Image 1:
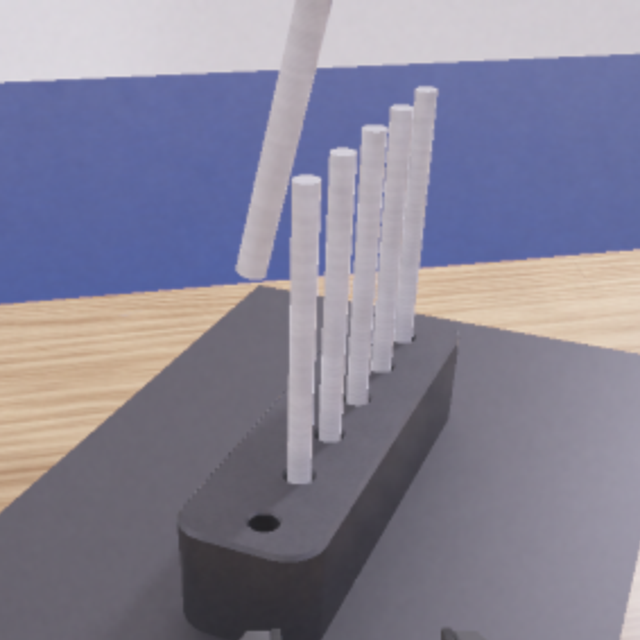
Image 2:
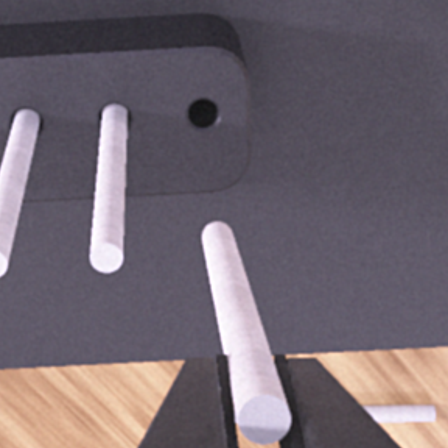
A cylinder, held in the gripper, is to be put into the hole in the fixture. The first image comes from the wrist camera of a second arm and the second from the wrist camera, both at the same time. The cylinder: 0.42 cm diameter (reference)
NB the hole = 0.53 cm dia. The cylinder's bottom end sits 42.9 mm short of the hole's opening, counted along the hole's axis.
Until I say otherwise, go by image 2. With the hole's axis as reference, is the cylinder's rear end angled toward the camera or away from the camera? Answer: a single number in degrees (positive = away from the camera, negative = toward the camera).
-13.9

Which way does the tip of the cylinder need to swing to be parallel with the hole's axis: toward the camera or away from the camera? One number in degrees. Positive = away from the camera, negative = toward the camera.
-13.9

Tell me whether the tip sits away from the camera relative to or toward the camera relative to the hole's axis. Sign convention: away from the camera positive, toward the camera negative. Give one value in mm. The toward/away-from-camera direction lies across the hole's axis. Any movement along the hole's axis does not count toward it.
2

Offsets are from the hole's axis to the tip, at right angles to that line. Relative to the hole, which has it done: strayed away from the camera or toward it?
away
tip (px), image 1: [250, 271]
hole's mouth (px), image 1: [264, 521]
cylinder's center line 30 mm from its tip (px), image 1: [303, 45]
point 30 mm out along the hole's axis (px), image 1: [263, 358]
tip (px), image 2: [217, 236]
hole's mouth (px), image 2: [203, 114]
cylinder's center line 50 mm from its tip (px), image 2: [246, 348]
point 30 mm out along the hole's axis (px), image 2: [213, 185]
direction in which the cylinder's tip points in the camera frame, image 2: [0.01, -0.23, 0.97]
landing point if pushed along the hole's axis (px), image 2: [202, 126]
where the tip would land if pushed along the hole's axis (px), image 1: [253, 517]

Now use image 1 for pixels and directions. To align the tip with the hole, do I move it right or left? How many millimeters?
right, 2 mm
